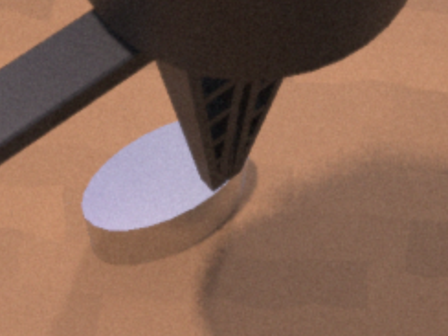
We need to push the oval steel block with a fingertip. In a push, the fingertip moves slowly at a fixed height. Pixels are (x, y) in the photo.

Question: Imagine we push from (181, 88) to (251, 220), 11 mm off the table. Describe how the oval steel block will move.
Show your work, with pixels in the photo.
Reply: In the photo, it goes mostly down.
The center of mass is at (168, 192). Projected to the push's height, it's at (168, 200).
The push's line passes right of the center of mass.
Pushing down, right of the center of mass, turns it clockwise.
Answer: It slides, and turns clockwise by about 50° (seen from above).
